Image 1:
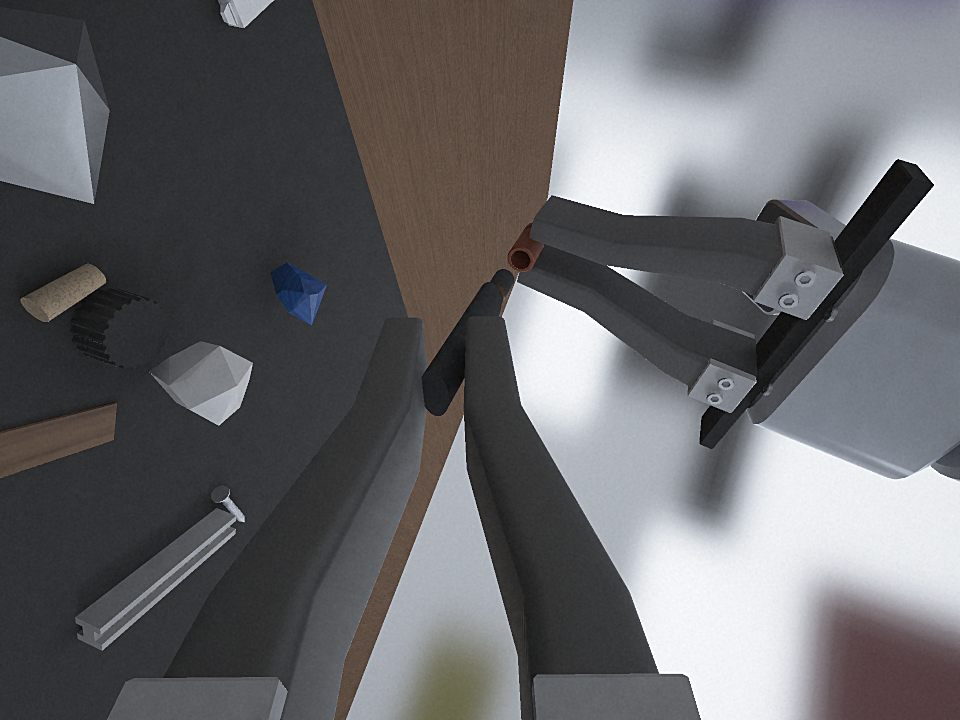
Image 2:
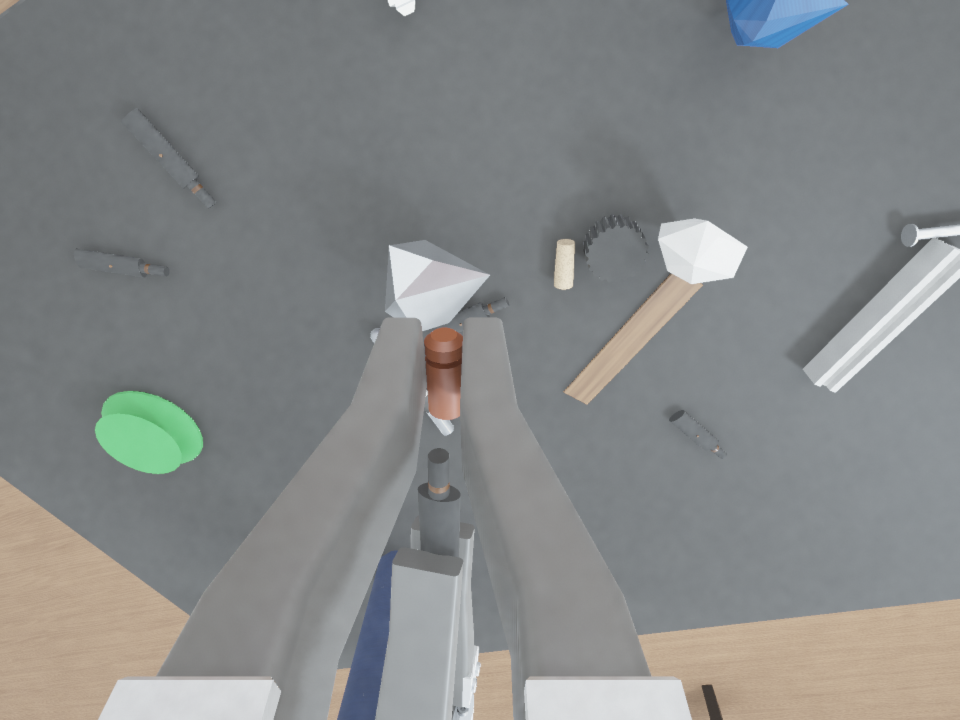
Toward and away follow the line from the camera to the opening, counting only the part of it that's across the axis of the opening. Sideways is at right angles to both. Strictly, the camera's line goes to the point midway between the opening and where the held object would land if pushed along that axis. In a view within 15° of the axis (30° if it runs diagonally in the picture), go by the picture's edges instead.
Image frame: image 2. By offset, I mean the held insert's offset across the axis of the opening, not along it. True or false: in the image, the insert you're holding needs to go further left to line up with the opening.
False

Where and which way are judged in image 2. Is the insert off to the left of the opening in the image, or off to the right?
It's off to the left.

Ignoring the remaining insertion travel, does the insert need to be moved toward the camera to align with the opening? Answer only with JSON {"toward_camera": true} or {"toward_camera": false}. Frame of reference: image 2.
{"toward_camera": true}

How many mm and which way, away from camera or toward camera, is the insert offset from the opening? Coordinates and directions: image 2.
0.8 mm away from the camera.

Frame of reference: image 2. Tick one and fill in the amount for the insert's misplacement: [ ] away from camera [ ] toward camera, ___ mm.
Away from camera, 0.8 mm

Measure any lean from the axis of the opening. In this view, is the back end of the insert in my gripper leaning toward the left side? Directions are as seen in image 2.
Yes
